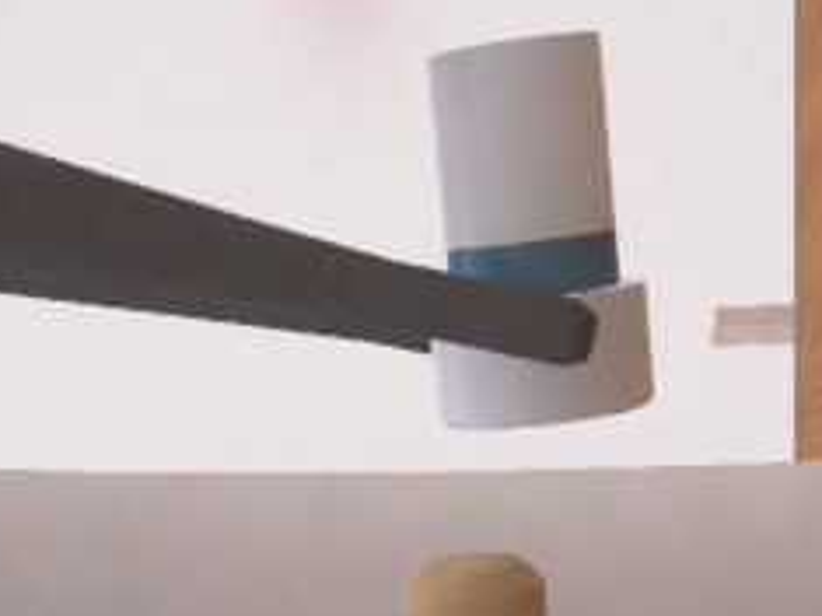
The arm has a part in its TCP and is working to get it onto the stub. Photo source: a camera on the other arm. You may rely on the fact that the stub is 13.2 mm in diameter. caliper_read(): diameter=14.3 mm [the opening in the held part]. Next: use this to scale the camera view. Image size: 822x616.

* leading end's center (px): (546, 410)
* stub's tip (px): (471, 561)
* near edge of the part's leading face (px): (549, 425)
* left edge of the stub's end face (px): (421, 564)
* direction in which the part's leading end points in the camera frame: [0.13, 0.97, 0.22]
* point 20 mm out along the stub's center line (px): (458, 344)
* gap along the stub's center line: 12.9 mm
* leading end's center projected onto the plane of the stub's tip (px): (553, 545)
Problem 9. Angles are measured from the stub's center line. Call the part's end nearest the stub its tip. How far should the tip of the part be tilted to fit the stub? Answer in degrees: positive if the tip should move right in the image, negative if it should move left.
-2.4°
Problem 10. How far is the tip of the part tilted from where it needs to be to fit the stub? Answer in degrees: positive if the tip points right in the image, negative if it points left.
+2.4°
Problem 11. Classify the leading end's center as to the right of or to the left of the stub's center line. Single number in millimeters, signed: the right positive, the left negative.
7.7
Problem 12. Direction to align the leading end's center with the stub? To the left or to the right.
left
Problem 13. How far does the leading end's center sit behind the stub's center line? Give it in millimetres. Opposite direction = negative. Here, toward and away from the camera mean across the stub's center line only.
6.3
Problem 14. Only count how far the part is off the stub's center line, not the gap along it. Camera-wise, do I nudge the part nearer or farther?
nearer
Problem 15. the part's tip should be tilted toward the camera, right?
yes
